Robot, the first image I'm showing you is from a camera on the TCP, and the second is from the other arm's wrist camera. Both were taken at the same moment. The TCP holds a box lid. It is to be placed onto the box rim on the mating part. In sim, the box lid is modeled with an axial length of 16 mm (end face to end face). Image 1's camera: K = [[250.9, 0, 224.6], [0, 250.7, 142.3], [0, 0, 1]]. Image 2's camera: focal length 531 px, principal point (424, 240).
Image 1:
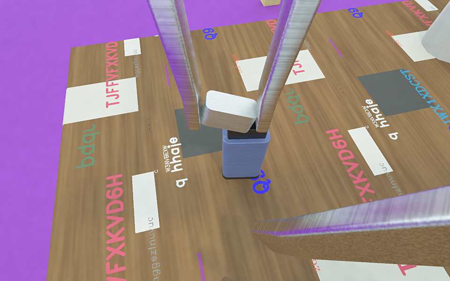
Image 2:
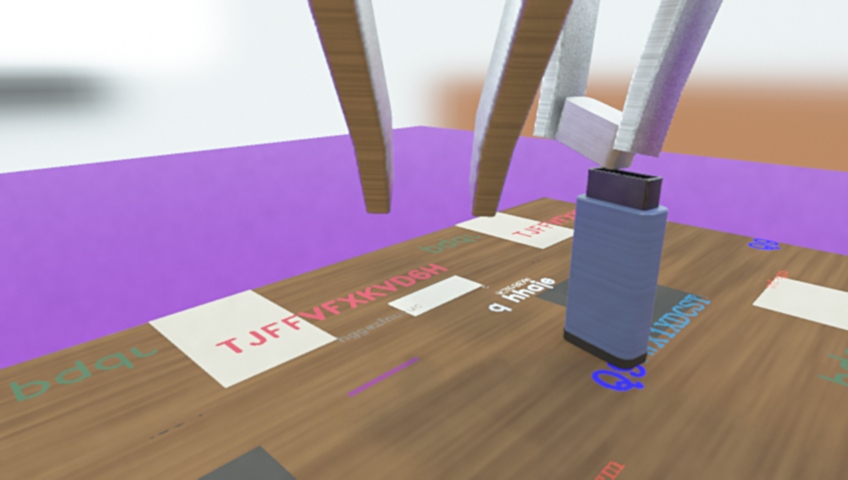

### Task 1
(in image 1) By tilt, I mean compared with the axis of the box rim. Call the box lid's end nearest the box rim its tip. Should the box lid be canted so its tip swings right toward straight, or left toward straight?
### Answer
Right

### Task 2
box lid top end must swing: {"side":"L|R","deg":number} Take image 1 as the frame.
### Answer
{"side":"L","deg":16}

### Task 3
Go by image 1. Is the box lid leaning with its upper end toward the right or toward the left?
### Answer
Its upper end is leaning toward the right.

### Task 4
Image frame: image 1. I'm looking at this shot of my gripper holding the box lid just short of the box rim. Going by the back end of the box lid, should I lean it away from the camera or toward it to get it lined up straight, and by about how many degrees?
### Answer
Toward the camera, 2°

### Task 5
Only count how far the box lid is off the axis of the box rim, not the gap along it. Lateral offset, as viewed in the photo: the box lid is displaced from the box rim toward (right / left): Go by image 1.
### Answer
Left

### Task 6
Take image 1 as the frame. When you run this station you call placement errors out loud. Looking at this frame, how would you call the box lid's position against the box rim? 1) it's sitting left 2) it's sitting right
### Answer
1

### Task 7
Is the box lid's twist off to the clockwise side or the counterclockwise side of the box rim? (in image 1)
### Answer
clockwise

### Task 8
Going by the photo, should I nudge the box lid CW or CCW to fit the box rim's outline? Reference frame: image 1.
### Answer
Nudge it 4° CCW.

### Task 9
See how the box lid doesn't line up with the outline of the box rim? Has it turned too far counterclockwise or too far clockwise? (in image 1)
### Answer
clockwise

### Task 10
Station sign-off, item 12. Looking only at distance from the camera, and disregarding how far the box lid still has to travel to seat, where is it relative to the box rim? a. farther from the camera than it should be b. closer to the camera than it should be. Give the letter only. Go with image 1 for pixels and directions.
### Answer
b

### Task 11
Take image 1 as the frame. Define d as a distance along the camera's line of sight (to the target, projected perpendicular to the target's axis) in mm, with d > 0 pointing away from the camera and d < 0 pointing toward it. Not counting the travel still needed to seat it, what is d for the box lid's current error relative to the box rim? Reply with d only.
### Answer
-3

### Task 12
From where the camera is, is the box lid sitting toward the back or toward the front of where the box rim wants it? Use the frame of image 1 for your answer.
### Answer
front
